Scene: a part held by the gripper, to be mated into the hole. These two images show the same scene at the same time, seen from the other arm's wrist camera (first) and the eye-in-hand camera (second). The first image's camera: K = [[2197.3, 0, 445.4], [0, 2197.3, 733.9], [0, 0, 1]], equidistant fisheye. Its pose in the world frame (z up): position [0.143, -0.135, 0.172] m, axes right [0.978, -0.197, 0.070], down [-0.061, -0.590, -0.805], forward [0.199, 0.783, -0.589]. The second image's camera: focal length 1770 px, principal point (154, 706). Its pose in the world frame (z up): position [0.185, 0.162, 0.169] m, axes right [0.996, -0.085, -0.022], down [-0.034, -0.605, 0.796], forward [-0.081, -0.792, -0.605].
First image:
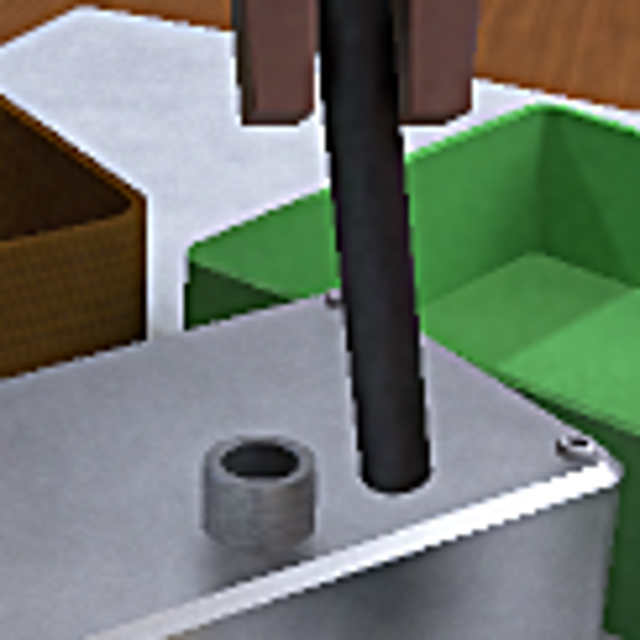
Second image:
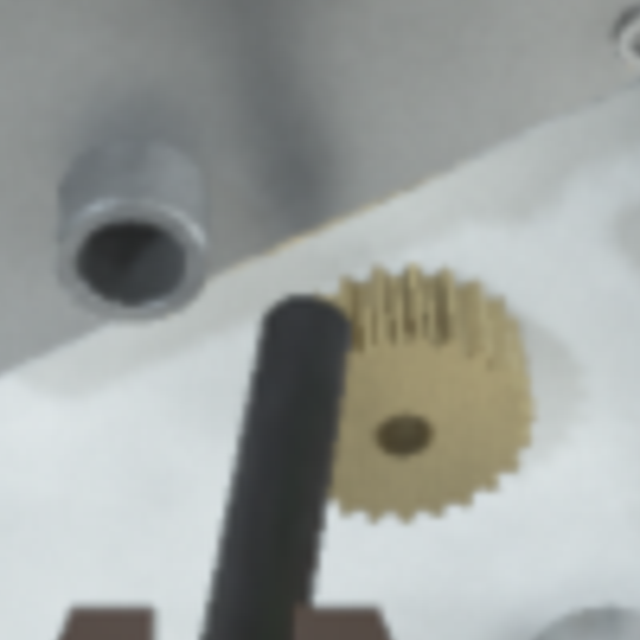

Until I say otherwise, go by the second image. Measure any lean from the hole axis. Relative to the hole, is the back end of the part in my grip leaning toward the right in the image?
No

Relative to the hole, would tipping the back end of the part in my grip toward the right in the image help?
Yes

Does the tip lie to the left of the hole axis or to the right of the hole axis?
right

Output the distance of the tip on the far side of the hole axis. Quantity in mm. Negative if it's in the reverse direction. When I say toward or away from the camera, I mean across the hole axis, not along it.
+5.8

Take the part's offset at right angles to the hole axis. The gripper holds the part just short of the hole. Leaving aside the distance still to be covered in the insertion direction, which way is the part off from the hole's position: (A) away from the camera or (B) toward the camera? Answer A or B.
A

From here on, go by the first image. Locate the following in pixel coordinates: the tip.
(396, 479)

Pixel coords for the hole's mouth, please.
(260, 459)

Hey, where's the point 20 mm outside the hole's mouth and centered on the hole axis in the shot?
(265, 292)

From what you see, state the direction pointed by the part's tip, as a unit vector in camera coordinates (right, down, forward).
[0.07, 0.80, 0.60]

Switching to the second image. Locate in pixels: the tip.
(307, 326)

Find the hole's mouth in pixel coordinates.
(131, 266)

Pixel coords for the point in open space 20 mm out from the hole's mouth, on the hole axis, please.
(123, 443)

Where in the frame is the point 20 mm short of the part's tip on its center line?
(277, 501)

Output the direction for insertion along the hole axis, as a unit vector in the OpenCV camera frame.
[0.02, -0.80, 0.61]

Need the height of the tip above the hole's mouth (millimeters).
0.6

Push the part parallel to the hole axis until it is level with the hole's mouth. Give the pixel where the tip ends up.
(307, 321)

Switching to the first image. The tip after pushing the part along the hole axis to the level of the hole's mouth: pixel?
(396, 484)

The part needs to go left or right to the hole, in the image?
Left
